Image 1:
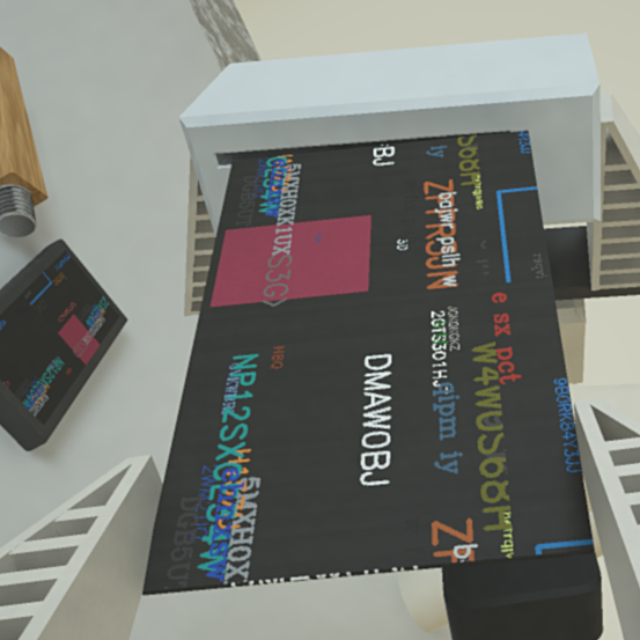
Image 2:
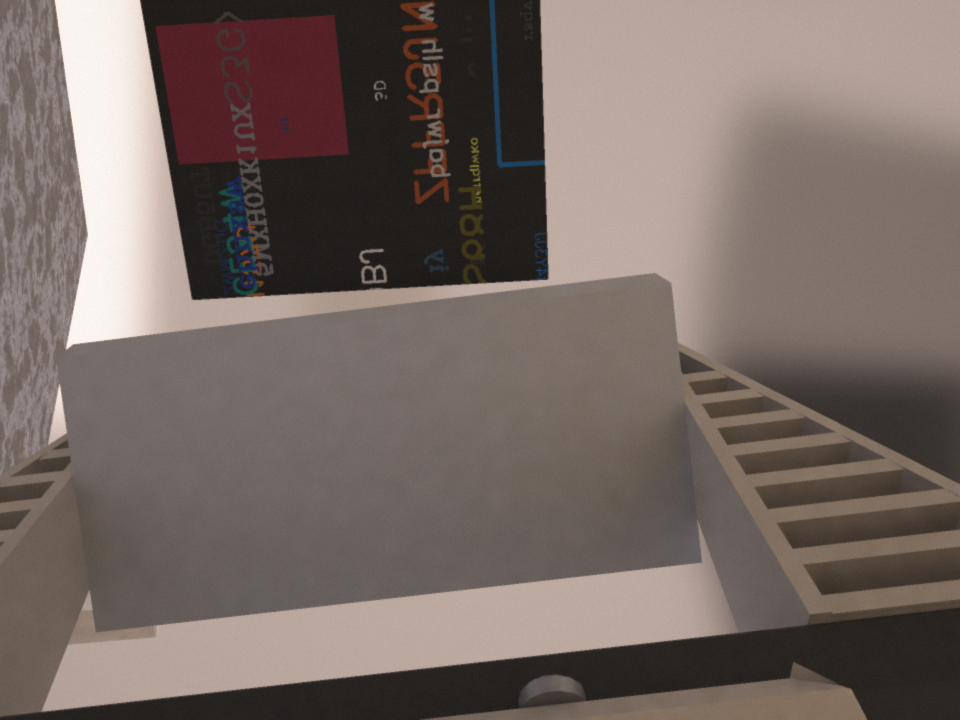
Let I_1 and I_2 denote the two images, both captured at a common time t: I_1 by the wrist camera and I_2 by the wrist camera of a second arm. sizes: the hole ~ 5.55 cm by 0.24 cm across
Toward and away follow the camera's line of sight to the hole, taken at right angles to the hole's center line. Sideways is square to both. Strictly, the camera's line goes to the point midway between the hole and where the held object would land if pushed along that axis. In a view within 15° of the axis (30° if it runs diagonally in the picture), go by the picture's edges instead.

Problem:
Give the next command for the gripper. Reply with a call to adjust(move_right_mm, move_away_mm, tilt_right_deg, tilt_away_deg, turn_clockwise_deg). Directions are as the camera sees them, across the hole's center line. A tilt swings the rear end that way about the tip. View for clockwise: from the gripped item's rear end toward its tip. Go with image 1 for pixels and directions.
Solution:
adjust(-3.0, 3.3, -10, -11, 0)
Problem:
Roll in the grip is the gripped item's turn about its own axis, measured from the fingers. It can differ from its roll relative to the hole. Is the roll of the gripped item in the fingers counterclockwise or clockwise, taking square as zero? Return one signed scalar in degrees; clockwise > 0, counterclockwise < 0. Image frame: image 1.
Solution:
0
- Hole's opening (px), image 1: [361, 149]
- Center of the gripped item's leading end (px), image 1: [380, 147]
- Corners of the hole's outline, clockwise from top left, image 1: [215, 154], [509, 131], [510, 144], [218, 166]
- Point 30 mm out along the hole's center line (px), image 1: [334, 218]
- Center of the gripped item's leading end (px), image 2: [370, 289]
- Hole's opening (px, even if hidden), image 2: [344, 316]
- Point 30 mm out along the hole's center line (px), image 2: [318, 115]
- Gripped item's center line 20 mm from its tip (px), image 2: [356, 152]
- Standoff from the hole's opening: 3.6 mm
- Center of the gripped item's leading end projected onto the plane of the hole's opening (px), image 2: [373, 313]
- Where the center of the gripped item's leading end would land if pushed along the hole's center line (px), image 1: [382, 140]
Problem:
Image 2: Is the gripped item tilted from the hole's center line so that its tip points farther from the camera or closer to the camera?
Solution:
Farther
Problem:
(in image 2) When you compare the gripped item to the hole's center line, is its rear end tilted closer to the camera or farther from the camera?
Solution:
Closer
